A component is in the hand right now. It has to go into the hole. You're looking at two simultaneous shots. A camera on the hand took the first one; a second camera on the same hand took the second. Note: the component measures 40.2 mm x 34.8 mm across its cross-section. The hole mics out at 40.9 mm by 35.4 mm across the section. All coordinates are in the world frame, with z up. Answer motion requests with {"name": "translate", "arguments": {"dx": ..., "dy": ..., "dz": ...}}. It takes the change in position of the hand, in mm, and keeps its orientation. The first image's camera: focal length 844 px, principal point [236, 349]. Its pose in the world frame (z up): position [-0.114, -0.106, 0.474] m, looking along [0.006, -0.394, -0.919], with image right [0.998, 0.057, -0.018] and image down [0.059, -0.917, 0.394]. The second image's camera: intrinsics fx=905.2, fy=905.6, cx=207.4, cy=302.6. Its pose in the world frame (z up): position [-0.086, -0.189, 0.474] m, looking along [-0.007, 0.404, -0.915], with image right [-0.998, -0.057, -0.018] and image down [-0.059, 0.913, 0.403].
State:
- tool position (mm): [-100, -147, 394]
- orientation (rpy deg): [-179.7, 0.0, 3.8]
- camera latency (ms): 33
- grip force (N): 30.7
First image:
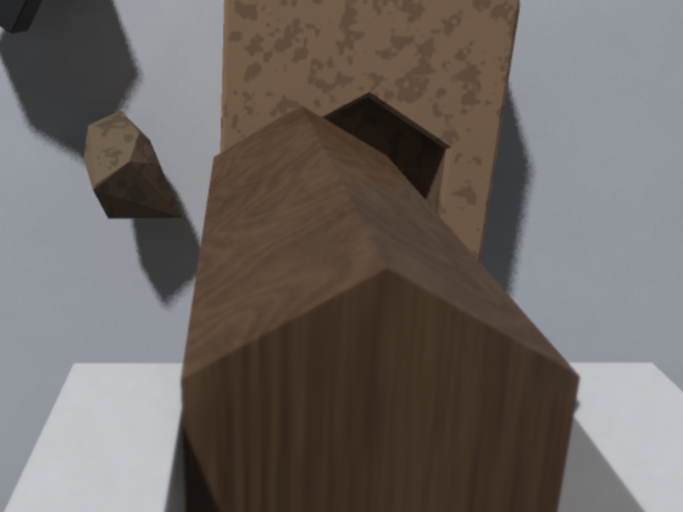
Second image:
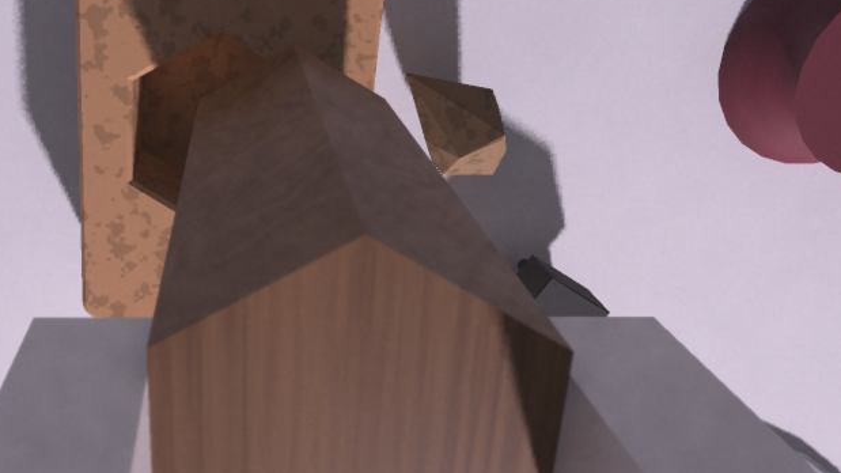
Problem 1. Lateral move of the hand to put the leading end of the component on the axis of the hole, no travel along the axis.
{"name": "translate", "arguments": {"dx": 14, "dy": 1, "dz": 0}}

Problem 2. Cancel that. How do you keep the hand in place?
{"name": "translate", "arguments": {"dx": 0, "dy": 0, "dz": 0}}
